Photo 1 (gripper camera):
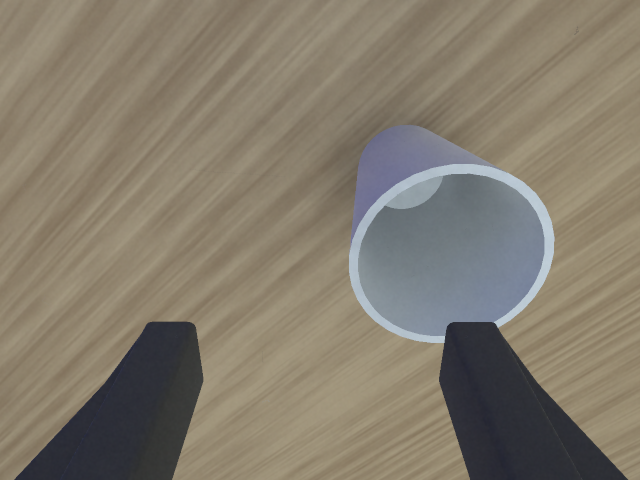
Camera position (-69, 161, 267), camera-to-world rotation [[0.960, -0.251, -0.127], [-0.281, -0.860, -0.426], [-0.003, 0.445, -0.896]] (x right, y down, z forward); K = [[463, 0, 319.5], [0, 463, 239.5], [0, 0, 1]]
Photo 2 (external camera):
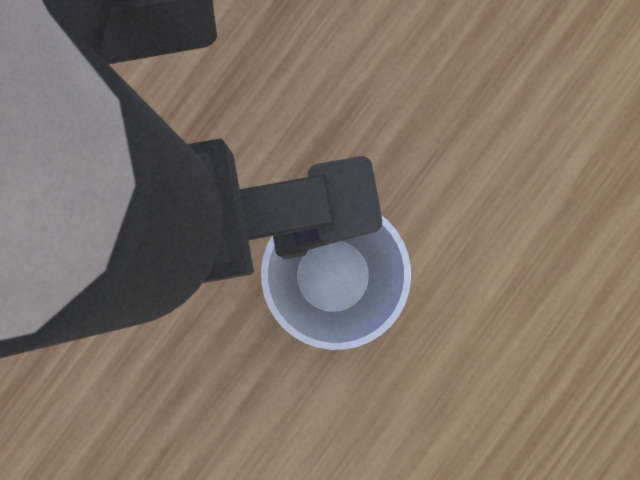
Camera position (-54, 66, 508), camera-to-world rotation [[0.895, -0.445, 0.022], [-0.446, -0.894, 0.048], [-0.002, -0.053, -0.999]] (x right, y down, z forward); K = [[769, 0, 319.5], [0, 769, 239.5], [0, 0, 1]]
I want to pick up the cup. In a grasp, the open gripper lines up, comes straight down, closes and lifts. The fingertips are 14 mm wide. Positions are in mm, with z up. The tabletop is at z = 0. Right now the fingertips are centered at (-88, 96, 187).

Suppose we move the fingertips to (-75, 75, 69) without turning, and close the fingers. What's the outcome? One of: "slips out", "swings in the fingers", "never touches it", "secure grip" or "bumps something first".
secure grip

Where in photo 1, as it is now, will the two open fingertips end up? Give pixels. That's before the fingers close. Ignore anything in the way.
(303, 213) and (417, 213)
